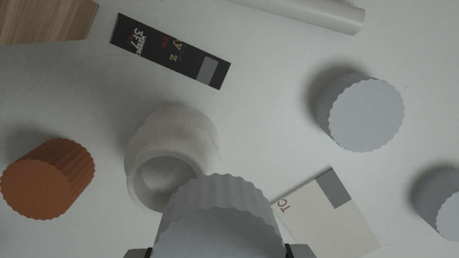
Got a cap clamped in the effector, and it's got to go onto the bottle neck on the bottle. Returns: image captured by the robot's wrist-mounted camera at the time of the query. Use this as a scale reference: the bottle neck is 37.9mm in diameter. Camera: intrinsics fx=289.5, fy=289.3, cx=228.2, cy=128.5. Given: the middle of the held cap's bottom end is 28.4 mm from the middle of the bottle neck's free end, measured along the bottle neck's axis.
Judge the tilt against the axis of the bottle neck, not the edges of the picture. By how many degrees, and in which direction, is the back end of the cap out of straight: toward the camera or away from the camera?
3°, toward the camera
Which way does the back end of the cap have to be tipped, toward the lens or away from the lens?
Away from the lens
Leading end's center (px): [218, 223]
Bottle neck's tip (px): [166, 185]
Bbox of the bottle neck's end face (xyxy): [128, 150, 204, 218]
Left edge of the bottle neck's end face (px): [127, 180]
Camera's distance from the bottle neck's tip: 14.3 cm
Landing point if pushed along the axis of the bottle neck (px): [217, 186]
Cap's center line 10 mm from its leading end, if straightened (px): [218, 241]
